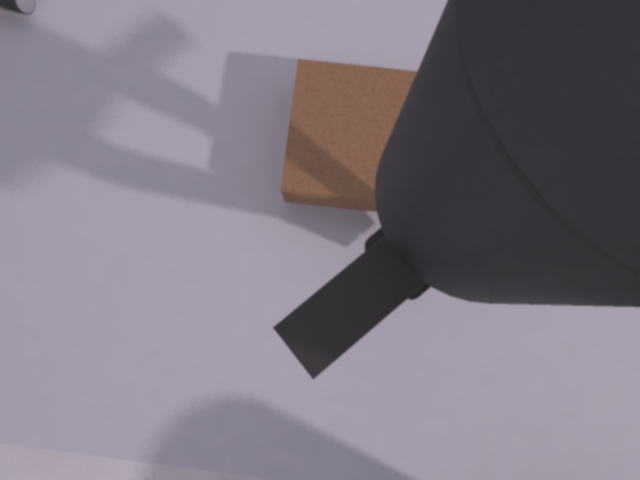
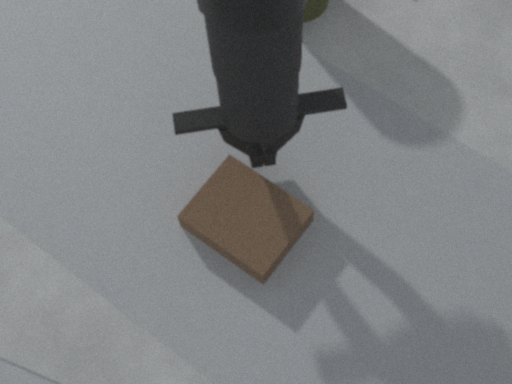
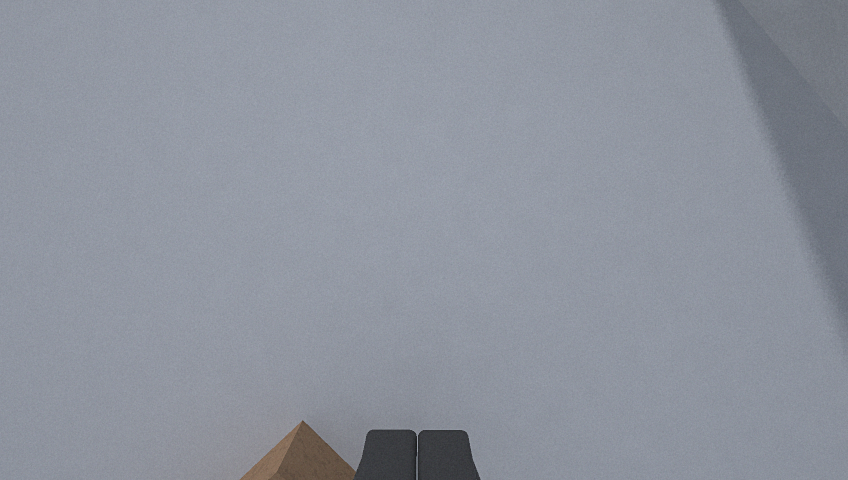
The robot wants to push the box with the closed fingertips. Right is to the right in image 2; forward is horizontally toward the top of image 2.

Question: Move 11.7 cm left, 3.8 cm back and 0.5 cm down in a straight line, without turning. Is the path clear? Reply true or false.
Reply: false
